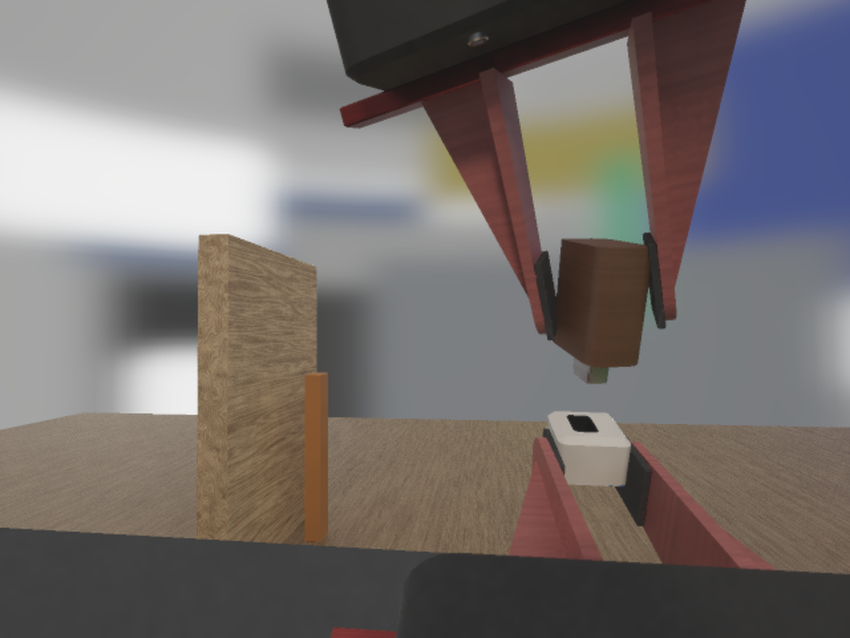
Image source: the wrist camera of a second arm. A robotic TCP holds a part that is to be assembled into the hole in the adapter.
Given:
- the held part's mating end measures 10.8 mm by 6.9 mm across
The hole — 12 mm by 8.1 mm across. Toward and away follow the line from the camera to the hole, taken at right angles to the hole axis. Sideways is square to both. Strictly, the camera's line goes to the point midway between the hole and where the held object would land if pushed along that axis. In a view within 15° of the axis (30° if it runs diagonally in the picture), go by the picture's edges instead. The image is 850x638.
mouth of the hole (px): (582, 423)
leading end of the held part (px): (589, 377)
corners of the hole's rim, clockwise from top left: (565, 414), (589, 415), (600, 432), (574, 431)
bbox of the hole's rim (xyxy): [565, 414, 600, 432]
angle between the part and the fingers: 14°
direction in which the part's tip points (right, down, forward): [-0.01, 0.97, 0.26]
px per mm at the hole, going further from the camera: 1.3
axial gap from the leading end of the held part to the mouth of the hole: 17.1 mm
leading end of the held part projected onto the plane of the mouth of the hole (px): (584, 426)
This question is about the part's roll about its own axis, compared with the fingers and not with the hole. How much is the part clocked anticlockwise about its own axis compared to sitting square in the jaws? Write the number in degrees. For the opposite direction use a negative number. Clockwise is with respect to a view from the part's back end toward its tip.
+31
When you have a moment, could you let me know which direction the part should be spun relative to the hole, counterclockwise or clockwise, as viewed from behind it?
Clockwise
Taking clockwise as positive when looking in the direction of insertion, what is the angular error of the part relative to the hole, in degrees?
-13°
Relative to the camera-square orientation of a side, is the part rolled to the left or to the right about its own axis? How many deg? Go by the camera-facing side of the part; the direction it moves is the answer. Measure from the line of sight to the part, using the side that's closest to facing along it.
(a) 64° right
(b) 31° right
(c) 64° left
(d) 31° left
b
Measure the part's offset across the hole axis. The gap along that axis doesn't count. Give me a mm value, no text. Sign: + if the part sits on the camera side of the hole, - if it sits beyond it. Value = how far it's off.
2.0
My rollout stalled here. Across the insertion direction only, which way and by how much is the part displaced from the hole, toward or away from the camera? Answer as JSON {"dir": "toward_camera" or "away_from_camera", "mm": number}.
{"dir": "toward_camera", "mm": 2.0}
